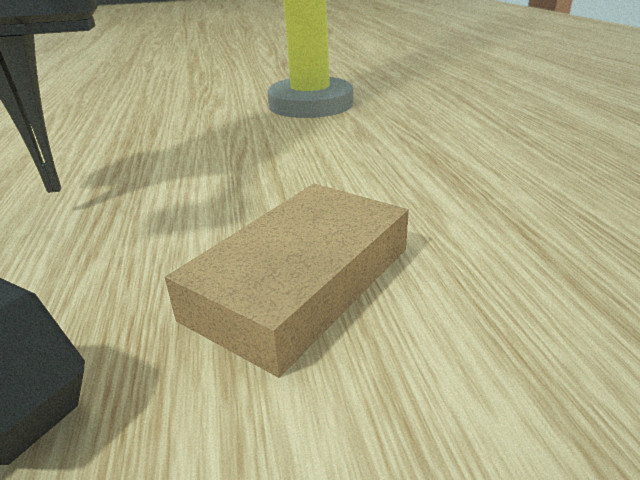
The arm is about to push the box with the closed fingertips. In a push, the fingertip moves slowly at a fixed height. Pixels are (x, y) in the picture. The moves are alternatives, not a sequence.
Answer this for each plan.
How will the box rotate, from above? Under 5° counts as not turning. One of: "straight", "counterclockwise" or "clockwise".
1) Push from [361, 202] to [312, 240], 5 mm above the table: counterclockwise
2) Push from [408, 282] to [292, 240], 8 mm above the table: counterclockwise
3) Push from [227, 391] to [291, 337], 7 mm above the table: counterclockwise
